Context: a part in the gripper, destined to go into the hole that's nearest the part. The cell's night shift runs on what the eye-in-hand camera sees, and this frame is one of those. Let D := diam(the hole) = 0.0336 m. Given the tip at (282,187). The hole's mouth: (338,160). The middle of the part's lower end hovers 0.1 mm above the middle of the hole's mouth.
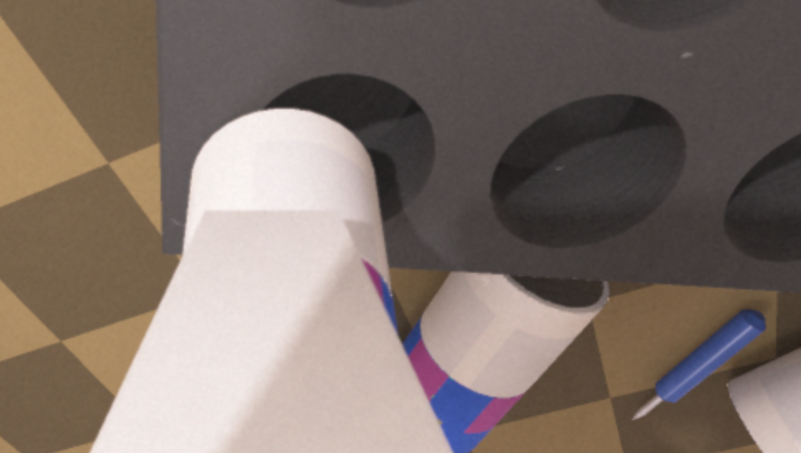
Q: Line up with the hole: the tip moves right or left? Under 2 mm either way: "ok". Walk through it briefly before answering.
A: Tip at (282,187), hole at (338,160)
Gap along the axis ≈ 0.1 mm
Pushed straight in, it lands at (282,187)
Its miss has a component of 57.3 px left
Scale that way ≈ 5.63 px/mm
Offset = 57.3 / 5.63 = 10.2 mm
Final answer: Right
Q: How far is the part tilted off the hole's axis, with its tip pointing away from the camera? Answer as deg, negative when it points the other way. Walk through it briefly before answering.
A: Tip at (282,187)
10 mm back along its center line: (283,223)
If it were straight, that would be at (283,223)
The difference has a component of 0.0 px toward the camera
At about 4.48 px/mm, that's 0.0 / 4.48 = 0.0 mm
Its tail end leans asin(0.0 / 10) = 0° that way
Final answer: 0
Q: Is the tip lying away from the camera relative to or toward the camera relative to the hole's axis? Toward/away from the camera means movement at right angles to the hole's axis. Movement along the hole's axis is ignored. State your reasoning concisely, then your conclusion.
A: Tip at (282,187), hole at (338,160)
Gap along the axis ≈ 0.1 mm
Pushed straight in, it lands at (282,187)
Its miss has a component of 22.8 px away from the camera
Scale that way ≈ 4.58 px/mm
Offset = 22.8 / 4.58 = 5.0 mm
Final answer: Away
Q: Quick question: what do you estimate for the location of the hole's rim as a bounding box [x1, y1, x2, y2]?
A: [243, 73, 435, 233]
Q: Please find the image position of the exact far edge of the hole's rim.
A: (340,233)
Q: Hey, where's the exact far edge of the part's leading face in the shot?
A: (288,255)
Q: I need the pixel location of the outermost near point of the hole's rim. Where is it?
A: (336,74)
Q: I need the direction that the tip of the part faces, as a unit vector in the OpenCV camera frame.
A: [0.00, -0.73, 0.68]
